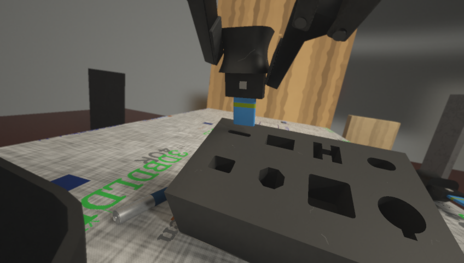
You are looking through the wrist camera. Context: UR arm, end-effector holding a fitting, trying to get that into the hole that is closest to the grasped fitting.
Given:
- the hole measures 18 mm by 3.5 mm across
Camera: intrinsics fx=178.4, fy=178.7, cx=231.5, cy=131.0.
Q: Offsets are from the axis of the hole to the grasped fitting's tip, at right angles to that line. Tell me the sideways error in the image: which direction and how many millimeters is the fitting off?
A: Right, 3.4 mm
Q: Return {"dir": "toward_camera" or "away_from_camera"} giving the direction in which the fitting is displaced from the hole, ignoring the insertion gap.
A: {"dir": "away_from_camera"}
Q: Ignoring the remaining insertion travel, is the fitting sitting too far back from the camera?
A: Yes.
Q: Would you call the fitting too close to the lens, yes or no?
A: No
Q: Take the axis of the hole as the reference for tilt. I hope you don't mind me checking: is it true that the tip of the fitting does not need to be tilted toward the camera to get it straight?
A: Yes
